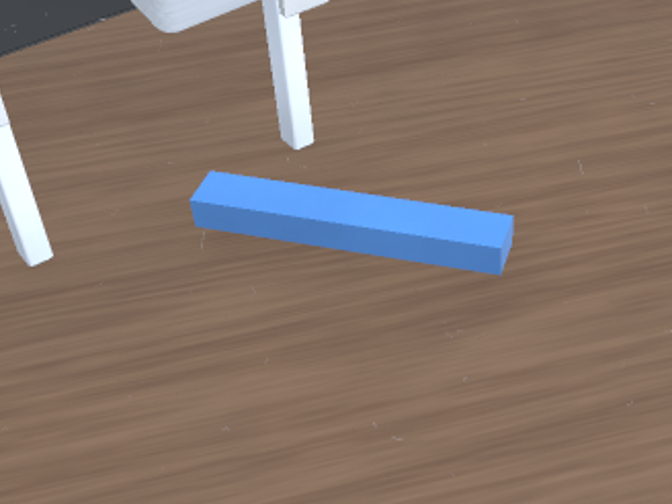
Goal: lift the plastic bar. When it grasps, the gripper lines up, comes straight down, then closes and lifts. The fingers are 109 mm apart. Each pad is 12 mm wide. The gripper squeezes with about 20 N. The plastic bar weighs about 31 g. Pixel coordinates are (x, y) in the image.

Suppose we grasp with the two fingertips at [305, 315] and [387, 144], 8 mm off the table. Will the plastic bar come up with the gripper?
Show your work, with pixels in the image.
Way in: clear.
The fingers overlap it by 5 mm from their tips.
Width at the pads: 19 mm
Once gripped, the pads press on it head-on.
Weight: about 31 g
Center of mass: [350, 221], 1 mm horizontally from the middle of where it's gripped
The pads can hold that.
Answer: Yes.
